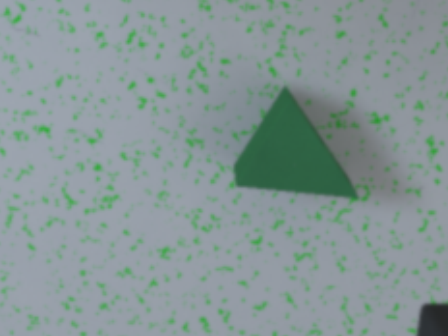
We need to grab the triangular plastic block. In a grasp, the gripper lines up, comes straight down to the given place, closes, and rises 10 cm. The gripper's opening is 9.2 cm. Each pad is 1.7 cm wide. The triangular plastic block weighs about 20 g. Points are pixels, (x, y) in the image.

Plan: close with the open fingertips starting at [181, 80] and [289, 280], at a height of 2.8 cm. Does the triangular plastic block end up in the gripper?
No.
